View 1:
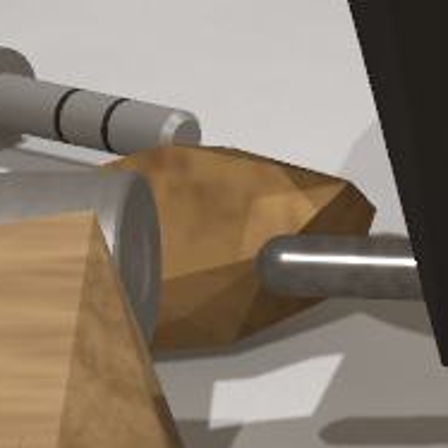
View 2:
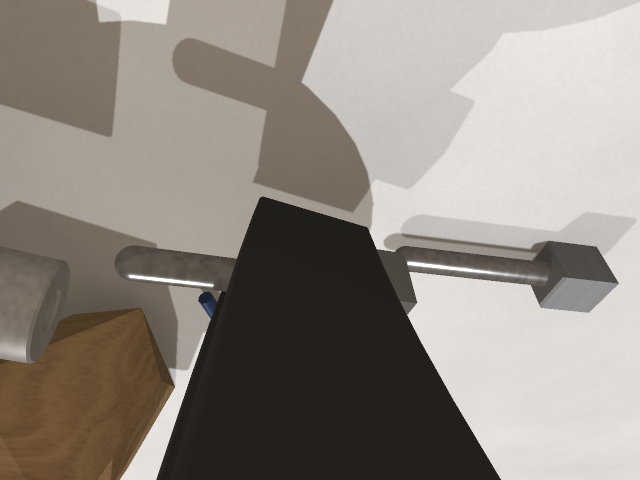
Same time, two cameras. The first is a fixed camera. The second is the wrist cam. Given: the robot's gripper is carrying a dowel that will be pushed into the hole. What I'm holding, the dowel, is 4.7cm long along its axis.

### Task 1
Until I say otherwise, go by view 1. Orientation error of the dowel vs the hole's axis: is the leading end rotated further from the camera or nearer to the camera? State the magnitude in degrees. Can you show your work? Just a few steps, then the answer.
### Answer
If it were straight, the dowel would be seen about 78° from end-on
It's seen about 84° from end-on
Its tail end leans 84 - 78 = 6° further from the camera, so its leading end points nearer to the camera
=> 6° nearer

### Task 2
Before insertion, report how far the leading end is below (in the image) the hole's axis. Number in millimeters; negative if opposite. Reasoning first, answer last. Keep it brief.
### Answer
Leading end at x=255, y=263, hole at x=140, y=264
Gap along the axis ≈ 7.5 mm
Pushed straight in, it lands at x=172, y=264
Its miss has a component of 0.4 px toward the bottom of the picture
Scale that way ≈ 11.48 px/mm
Offset = 0.4 / 11.48 = 0.0 mm
=> 0.0

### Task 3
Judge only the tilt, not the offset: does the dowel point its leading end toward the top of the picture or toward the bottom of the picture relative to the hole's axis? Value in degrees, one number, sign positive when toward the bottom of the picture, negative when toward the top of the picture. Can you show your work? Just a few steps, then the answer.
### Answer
Leading end at x=255, y=263
10 mm back along its center line: x=369, y=268
If it were straight, that would be at x=367, y=262
The difference has a component of 5.5 px toward the bottom of the picture
At about 11.34 px/mm, that's 5.5 / 11.34 = 0.5 mm
Its tail end leans asin(0.5 / 10) = 3° that way, so its leading end points toward the top of the picture
=> -3

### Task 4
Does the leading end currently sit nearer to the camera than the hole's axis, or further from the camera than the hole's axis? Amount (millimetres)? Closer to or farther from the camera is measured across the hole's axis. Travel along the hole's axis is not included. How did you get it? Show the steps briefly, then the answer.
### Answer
View 1: leading end at x=255, y=263, hole at x=140, y=264
View 2: leading end at x=115, y=261, hole at x=51, y=311
Let g be the gap along the axis, d the offset away from view 1's camera, and s the offset downward in view 1
s ≈ 0.0 mm
In view 1 it looks 10.0 mm out along the axis: 0.97 g + 0.24 d = 10.0
In view 2 it looks -8.9 mm across the axis (down is positive): -0.76 d - 0.65 s = -8.9
Solving: g = 7.4 mm, d = 11.7 mm
=> 11.7 mm further
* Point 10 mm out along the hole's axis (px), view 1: x=255, y=263
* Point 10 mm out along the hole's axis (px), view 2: x=118, y=324
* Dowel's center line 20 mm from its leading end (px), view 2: x=247, y=276
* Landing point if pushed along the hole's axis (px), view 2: x=61, y=248

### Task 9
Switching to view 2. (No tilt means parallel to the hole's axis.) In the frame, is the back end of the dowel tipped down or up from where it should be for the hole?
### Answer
up

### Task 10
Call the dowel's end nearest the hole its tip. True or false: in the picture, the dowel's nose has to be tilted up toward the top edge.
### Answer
True
